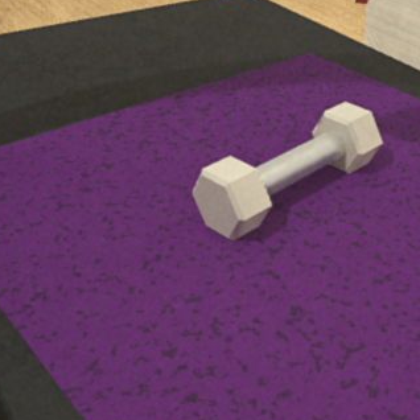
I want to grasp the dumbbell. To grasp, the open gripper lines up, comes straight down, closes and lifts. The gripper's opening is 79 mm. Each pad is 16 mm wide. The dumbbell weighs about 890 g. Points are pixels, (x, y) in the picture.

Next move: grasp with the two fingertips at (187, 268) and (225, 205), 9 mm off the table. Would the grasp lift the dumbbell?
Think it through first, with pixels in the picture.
Way in: a finger hits the dumbbell at (223, 159).
Answer: No
